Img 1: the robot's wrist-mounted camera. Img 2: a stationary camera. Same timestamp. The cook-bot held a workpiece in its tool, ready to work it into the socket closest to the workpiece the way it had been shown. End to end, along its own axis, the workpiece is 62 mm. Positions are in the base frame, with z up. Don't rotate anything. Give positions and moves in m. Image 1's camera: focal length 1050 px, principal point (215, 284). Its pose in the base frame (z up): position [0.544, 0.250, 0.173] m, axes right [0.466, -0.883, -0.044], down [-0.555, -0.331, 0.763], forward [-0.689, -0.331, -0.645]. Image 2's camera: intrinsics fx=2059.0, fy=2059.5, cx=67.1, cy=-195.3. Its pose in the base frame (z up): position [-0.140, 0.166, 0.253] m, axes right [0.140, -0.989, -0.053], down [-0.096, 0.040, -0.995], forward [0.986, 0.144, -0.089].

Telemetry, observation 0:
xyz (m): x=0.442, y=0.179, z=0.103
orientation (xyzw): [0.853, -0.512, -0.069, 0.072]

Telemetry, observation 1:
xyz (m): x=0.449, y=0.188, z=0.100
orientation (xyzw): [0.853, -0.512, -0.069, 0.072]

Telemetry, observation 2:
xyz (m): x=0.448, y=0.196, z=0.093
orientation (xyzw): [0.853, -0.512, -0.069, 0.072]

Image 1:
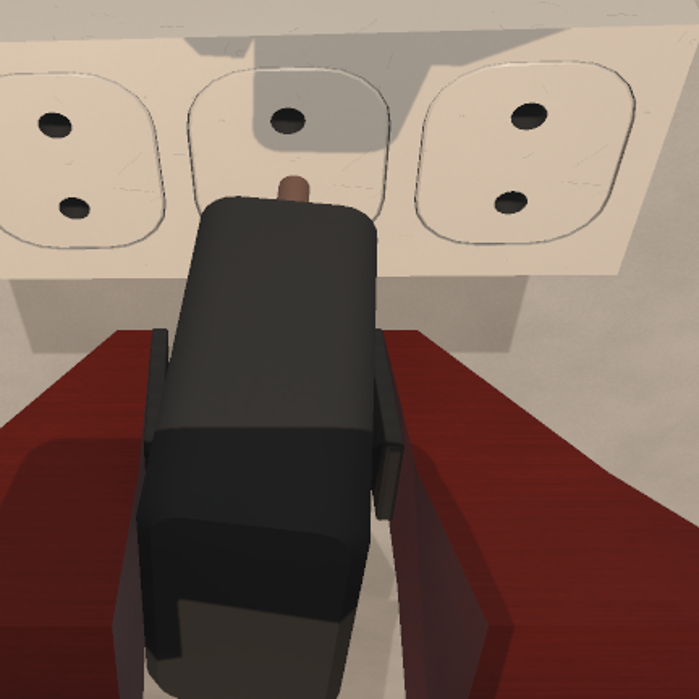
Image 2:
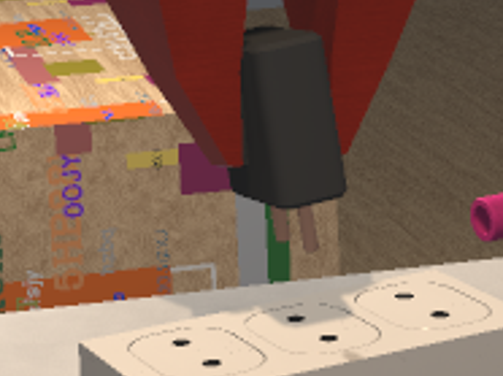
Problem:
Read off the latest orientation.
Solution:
[0.853, -0.512, -0.069, 0.072]
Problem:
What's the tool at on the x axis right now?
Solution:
0.448
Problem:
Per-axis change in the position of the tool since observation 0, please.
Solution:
x=0.006, y=0.017, z=-0.010
